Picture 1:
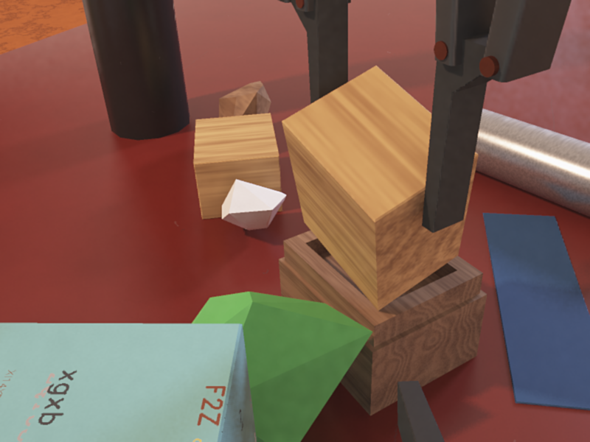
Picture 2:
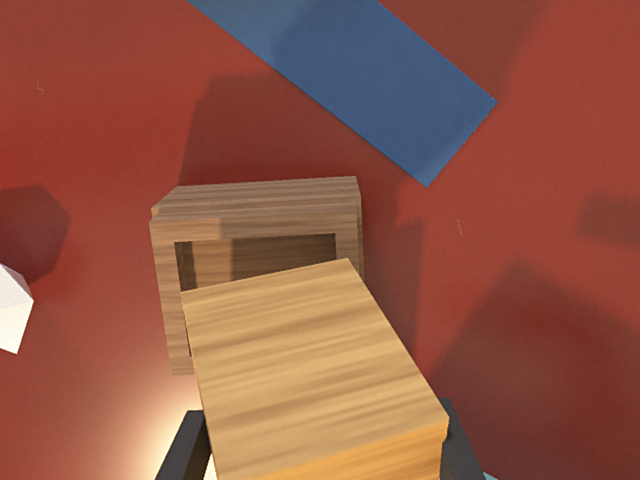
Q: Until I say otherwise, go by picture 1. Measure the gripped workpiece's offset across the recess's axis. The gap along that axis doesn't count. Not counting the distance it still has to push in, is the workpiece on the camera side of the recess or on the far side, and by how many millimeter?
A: On the camera side, 6 mm.
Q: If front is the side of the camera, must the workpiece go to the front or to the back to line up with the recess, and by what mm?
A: To the back, 6 mm.
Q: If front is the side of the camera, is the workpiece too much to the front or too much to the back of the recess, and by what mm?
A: Too much to the front, 6 mm.
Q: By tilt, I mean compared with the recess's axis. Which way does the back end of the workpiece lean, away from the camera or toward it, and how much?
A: Toward the camera, 25 degrees.
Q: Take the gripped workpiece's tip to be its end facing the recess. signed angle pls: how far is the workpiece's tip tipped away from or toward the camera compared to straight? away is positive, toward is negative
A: +25°
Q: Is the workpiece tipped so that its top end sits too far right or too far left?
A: left
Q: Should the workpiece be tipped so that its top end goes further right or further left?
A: right
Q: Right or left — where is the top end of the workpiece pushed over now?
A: It is pushed over to the left.
